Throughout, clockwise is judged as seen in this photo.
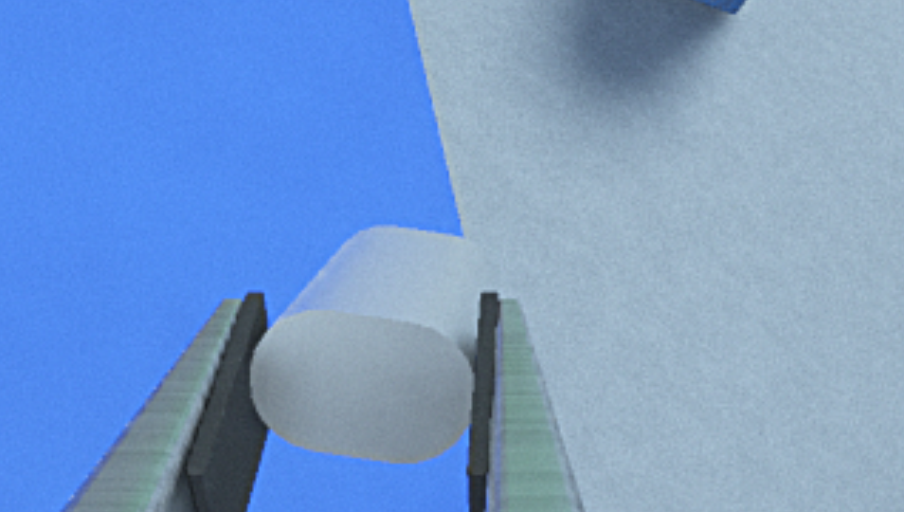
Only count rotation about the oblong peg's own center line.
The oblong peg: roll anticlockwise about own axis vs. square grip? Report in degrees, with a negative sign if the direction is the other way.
-8.6
